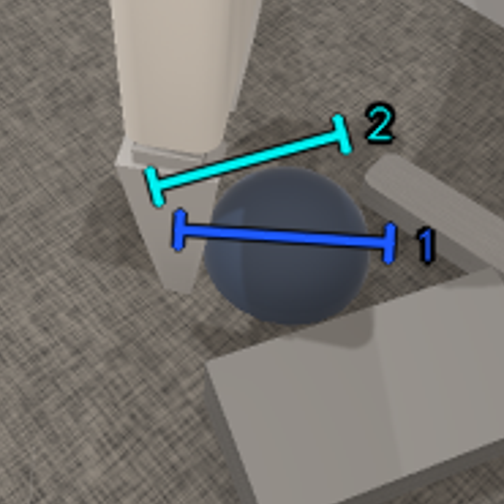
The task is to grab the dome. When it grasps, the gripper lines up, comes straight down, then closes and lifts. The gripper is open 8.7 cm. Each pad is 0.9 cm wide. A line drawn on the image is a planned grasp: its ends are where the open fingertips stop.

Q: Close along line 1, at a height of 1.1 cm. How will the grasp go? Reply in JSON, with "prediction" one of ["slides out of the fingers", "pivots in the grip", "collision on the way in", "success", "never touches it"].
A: {"prediction": "success"}
